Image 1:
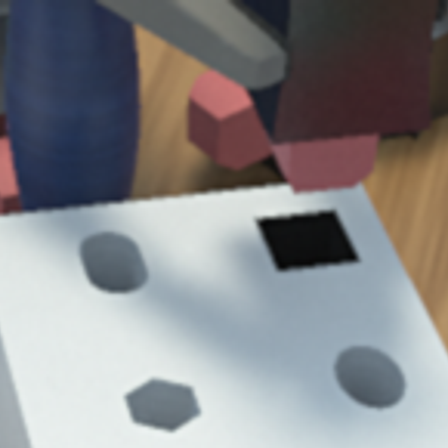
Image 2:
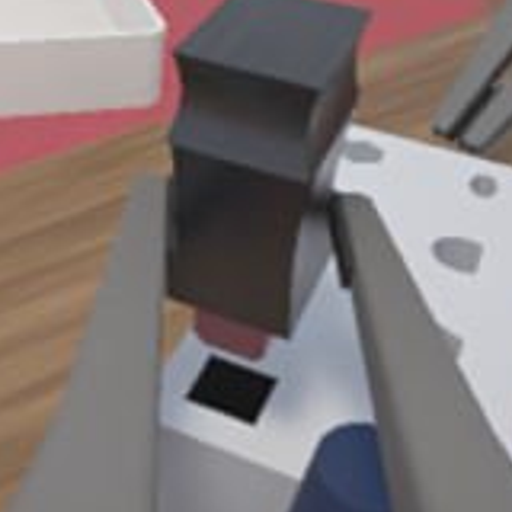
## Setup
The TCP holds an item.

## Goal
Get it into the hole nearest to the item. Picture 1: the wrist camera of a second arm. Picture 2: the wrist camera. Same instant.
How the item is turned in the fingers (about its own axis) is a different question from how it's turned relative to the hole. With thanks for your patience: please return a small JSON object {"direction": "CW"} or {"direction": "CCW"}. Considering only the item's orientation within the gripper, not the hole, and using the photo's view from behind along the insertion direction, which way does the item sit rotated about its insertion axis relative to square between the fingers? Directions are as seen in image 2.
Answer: {"direction": "CW"}
